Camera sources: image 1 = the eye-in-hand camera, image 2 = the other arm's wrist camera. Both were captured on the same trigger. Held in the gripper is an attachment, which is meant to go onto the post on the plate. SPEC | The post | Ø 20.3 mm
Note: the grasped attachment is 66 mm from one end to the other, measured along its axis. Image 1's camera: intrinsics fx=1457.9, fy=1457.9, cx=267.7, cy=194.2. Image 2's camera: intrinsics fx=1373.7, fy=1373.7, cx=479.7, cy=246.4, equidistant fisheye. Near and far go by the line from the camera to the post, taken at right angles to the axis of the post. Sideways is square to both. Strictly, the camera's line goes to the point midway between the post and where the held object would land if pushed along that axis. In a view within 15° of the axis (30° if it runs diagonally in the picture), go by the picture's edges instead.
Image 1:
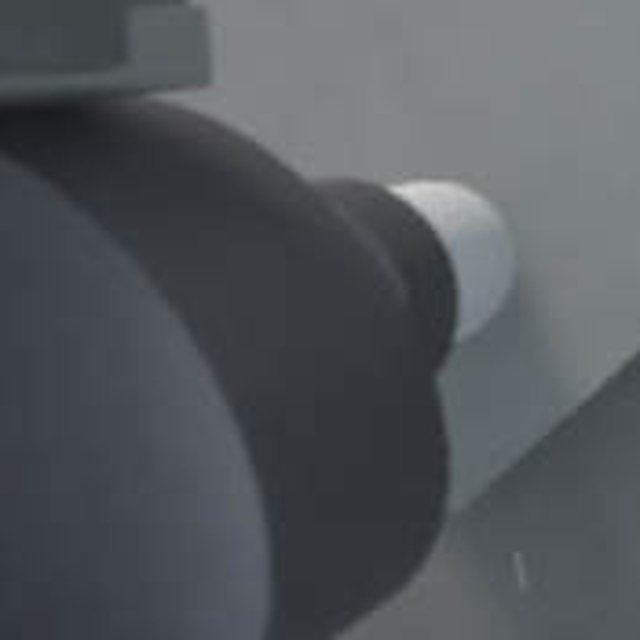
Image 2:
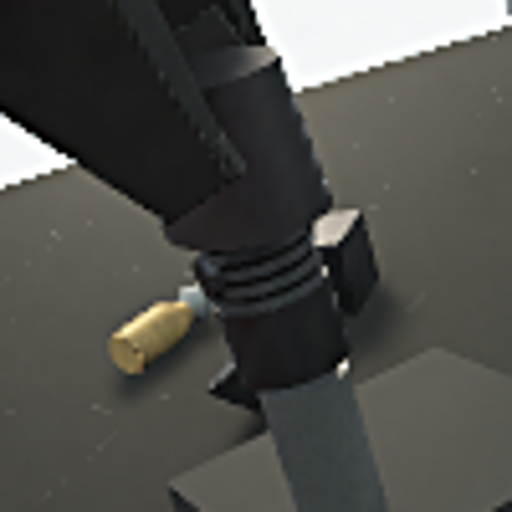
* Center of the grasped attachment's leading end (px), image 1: (341, 299)
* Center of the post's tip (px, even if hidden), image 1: (352, 291)
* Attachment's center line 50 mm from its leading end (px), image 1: (110, 384)
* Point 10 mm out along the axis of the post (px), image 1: (323, 302)
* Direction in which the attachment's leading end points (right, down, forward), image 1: [0.37, -0.05, 0.93]
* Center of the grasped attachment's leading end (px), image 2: (296, 362)
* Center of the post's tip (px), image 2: (301, 375)
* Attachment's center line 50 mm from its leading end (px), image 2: (223, 146)
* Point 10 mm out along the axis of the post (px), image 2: (289, 334)
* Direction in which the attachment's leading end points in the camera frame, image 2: [0.25, 0.90, 0.35]
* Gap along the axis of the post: 3.4 mm
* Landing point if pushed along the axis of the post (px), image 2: (300, 376)
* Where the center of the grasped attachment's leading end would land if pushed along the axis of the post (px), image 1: (350, 296)
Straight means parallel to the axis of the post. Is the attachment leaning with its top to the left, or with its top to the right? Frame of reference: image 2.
Top to the left
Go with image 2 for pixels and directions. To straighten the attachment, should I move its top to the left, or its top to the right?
Top to the right
